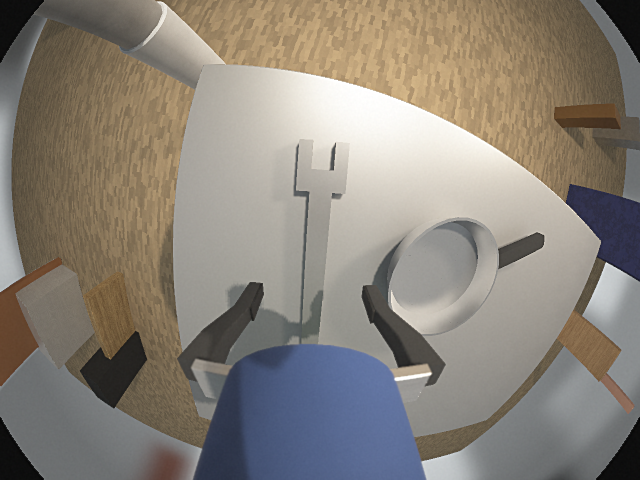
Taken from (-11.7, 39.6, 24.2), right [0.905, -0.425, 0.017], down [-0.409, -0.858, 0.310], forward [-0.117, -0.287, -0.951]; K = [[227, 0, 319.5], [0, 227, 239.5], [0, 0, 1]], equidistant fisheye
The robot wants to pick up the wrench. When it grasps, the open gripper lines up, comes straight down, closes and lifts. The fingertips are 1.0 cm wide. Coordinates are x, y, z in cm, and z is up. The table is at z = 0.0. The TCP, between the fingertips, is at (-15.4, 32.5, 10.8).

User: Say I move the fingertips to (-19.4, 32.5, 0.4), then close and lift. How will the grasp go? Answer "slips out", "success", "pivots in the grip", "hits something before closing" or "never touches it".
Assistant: hits something before closing

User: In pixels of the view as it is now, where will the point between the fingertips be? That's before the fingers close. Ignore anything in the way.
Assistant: (282, 256)

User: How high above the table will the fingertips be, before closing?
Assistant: 0.4 cm

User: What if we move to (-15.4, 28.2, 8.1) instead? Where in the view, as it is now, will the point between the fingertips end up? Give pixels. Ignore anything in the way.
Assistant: (334, 312)

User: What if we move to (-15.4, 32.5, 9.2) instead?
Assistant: (313, 279)
